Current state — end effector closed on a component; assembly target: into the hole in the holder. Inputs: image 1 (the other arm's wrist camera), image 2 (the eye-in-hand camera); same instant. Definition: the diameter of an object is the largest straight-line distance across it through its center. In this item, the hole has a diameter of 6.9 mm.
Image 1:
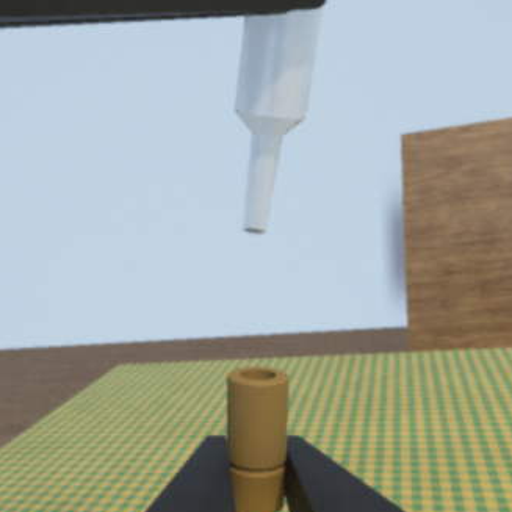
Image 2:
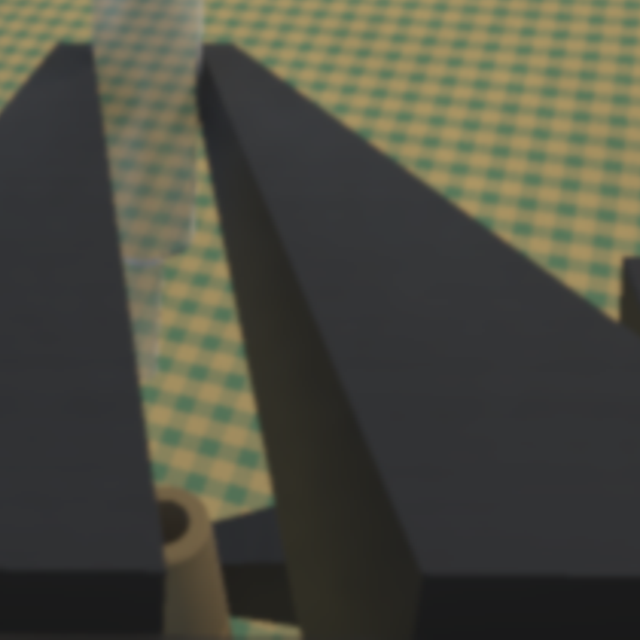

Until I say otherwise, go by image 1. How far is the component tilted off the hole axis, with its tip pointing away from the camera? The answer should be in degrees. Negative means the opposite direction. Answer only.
9
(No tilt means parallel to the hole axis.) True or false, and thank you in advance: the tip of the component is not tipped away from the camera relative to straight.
False
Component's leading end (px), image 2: (139, 369)
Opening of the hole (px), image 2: (163, 522)
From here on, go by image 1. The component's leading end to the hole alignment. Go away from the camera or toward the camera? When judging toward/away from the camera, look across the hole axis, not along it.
Away
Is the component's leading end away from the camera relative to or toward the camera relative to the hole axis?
Toward
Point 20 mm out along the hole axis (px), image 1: (260, 268)
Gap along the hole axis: 26.8 mm
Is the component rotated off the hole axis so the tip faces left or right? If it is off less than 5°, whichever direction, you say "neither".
Left
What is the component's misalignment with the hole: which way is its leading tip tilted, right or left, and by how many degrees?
Left, 6 degrees
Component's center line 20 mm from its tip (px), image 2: (142, 221)
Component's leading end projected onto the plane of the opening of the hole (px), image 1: (250, 376)
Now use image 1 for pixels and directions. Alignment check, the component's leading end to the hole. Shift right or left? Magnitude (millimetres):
1.4 mm right
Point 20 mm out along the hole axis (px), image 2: (137, 403)
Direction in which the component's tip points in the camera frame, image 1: [-0.09, 0.89, 0.44]
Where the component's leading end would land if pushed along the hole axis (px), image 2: (174, 532)
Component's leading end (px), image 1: (254, 230)
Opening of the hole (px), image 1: (258, 374)
